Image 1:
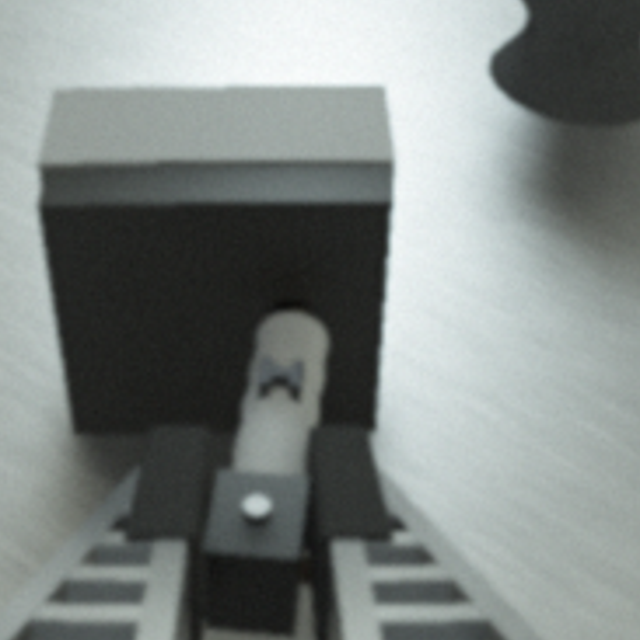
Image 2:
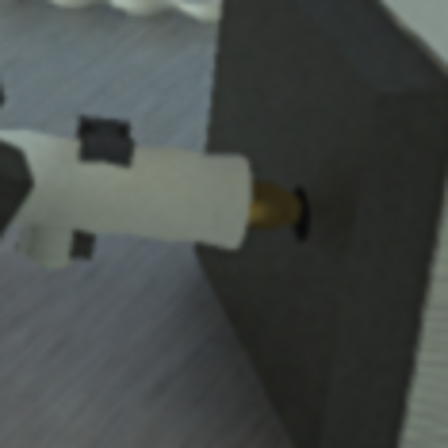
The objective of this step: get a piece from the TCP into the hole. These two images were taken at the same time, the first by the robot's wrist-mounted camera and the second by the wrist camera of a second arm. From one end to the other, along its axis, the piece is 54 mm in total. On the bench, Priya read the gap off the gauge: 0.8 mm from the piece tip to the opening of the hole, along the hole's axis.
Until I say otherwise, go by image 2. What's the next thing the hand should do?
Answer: Swing the piece's rear end 8° toward the bottom of the picture and 3° nearer to the camera, pivoting on its tip. Shift the piece 1 mm toward the bottom of the picture and 1 mm further from the camera. Then push it straight in.
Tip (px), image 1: (296, 314)
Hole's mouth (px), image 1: (290, 316)
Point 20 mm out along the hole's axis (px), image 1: (293, 416)
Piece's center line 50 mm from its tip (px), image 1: (254, 572)
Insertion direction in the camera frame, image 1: [0.00, -0.74, 0.67]
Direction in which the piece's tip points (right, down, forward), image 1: [0.12, -0.67, 0.73]
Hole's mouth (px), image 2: (299, 214)
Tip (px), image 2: (296, 209)
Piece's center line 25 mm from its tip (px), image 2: (62, 181)
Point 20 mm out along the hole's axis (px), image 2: (115, 219)
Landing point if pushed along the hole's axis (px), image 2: (303, 209)
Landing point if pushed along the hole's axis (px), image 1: (296, 310)

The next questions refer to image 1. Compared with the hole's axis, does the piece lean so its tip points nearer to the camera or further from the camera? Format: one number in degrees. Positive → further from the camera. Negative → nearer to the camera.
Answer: 6

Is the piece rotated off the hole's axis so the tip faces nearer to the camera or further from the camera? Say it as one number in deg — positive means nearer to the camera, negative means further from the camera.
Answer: -6
